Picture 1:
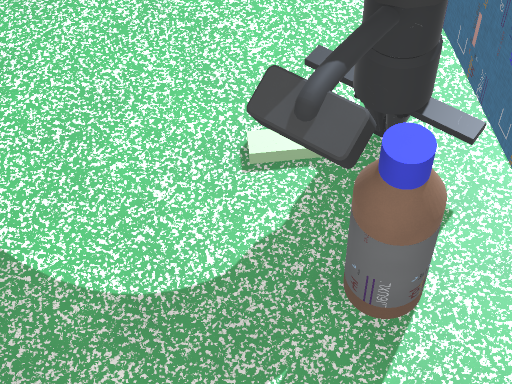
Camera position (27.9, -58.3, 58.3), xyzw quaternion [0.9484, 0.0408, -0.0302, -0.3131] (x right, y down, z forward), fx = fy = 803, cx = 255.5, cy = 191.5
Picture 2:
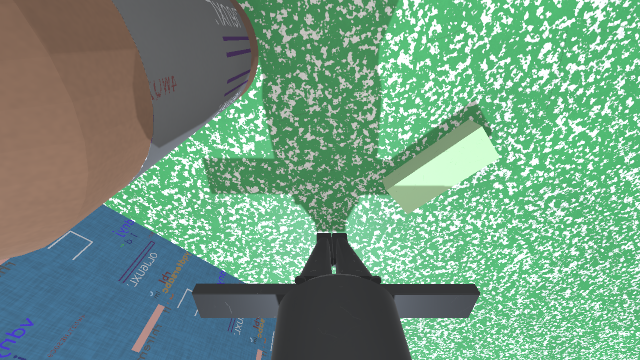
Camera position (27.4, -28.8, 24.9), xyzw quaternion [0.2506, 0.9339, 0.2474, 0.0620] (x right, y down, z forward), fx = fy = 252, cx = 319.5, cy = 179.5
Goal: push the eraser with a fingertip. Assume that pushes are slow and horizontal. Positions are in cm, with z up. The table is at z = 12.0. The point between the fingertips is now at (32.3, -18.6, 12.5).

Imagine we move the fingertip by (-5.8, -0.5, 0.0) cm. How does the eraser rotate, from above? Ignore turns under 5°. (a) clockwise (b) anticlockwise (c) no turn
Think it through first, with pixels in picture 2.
The push goes from (331, 237) to (414, 194).
In picture 2, it goes mostly right.
The center of mass is at (436, 169).
The push's line passes below the center of mass.
Pushing right, below the center of mass, turns it counterclockwise.
Answer: b
